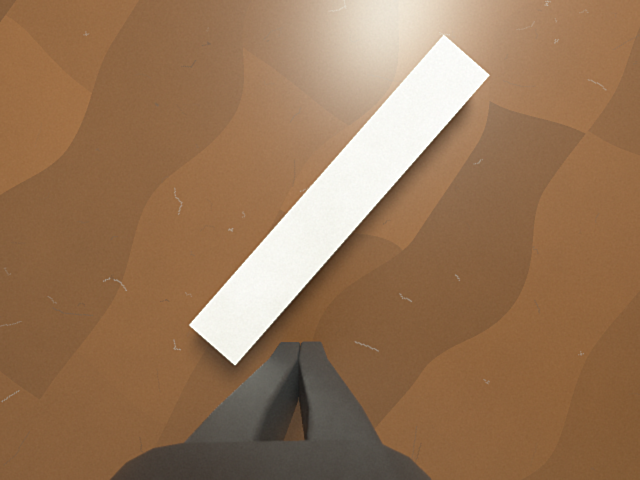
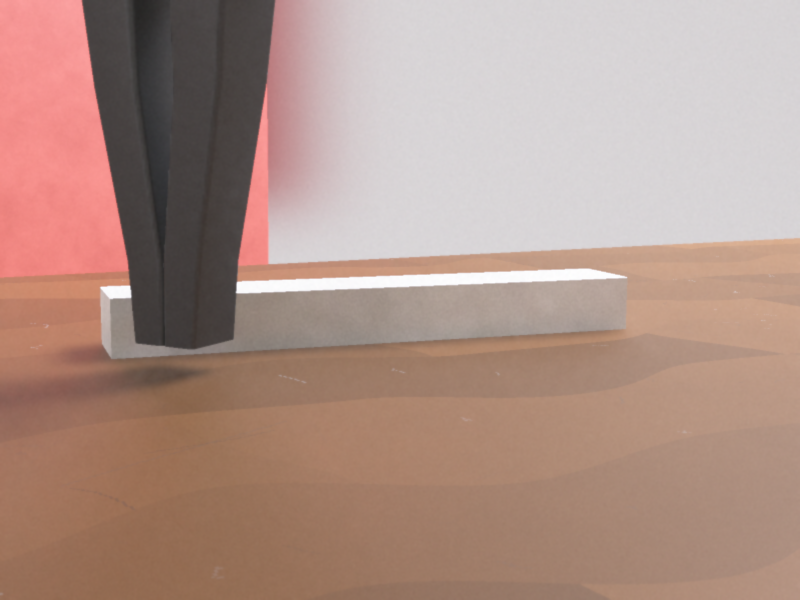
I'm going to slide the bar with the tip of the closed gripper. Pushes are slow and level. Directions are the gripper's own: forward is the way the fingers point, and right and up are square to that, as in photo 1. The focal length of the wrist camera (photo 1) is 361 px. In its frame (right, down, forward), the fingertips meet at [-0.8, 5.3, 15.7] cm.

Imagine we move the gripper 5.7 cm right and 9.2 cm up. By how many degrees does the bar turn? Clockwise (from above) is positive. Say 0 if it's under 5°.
0

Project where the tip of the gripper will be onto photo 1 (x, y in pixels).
[429, 147]

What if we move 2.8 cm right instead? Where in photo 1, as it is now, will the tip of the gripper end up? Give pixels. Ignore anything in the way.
[364, 360]

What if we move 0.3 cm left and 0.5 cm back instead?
[293, 366]

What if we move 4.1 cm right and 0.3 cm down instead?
[395, 367]
